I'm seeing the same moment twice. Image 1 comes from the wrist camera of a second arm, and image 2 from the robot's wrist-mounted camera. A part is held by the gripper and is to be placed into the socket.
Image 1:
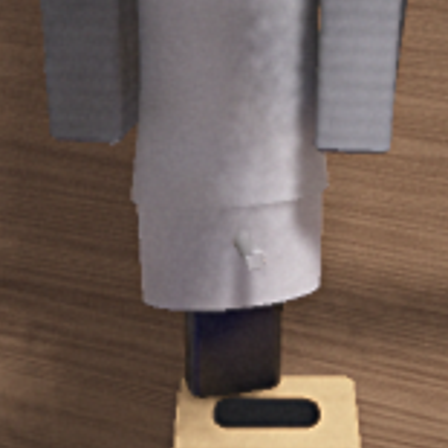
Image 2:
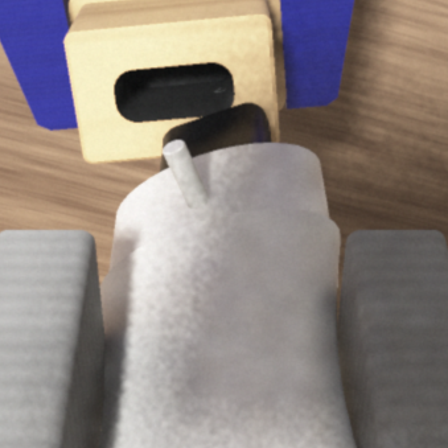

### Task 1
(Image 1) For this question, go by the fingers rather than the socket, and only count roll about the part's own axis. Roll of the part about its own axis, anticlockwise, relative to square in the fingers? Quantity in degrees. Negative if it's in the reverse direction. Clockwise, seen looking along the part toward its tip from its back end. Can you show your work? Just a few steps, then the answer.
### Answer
Across its tip, its midline runs from [189, 390] to [277, 379]
Square in the fingers, that would run from [189, 382] to [278, 387]
So it's rolled about 21° anticlockwise
Final answer: 21

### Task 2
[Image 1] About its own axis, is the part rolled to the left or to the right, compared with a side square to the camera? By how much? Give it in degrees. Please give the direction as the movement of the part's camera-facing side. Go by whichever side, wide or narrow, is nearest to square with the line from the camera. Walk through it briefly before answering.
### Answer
Across its tip, its midline runs from [189, 390] to [277, 379]
Square to the camera, that would run from [188, 385] to [278, 384]
So it's rolled about 13° to the right
Final answer: right, 13°

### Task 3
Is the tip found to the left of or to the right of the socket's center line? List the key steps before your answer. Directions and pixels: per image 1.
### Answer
Tip at [233, 384], socket at [266, 413]
Gap along the axis ≈ 0.7 mm
Pushed straight in, it lands at [233, 389]
Its miss has a component of 32.5 px to the left
Scale that way ≈ 8.64 px/mm
Offset = 32.5 / 8.64 = 3.8 mm
Final answer: left

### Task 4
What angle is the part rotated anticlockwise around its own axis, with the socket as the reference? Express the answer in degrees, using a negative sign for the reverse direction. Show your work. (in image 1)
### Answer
Across its tip, its midline runs from [189, 390] to [277, 379]
Matched to the socket, that would run from [188, 384] to [278, 385]
So it's rolled about 15° anticlockwise
Final answer: 15

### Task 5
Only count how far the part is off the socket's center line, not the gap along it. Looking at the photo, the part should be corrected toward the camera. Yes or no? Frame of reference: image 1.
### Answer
Yes

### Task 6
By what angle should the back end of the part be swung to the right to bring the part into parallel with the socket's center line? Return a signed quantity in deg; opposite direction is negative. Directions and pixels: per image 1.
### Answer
-1

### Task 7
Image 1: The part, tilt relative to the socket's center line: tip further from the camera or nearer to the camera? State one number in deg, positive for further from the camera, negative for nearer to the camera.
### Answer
-9
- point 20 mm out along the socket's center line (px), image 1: [266, 261]
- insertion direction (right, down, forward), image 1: [0.00, 0.77, 0.64]
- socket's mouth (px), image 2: [174, 92]
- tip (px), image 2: [216, 132]
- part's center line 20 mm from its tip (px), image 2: [217, 244]
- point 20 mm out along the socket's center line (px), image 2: [164, 166]
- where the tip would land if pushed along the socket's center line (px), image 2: [216, 129]

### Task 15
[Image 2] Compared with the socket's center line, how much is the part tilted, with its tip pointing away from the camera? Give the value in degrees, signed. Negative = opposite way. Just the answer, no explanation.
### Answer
-9

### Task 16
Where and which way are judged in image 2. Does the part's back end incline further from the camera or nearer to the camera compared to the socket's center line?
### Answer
further

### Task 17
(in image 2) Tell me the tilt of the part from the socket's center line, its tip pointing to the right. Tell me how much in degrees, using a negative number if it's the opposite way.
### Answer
-1

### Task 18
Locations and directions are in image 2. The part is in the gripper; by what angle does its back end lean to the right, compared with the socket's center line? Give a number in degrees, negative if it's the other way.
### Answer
1

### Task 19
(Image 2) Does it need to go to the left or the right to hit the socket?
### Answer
left

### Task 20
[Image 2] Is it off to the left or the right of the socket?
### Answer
right

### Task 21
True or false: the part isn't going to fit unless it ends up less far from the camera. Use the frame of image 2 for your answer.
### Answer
True

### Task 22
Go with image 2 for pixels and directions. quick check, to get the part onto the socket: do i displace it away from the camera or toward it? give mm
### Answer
toward the camera, 3.6 mm
